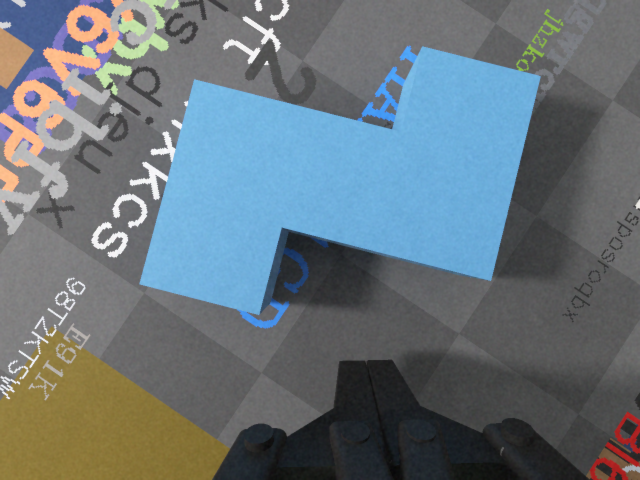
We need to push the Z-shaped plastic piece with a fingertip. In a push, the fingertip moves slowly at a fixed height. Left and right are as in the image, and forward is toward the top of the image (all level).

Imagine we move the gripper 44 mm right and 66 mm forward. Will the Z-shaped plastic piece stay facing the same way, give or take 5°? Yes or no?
No

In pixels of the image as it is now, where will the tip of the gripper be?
(549, 110)

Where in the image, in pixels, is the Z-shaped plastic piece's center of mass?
(339, 186)

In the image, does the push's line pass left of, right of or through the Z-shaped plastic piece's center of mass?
Right of it

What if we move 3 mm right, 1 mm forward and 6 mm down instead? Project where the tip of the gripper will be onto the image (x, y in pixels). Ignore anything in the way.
(375, 379)
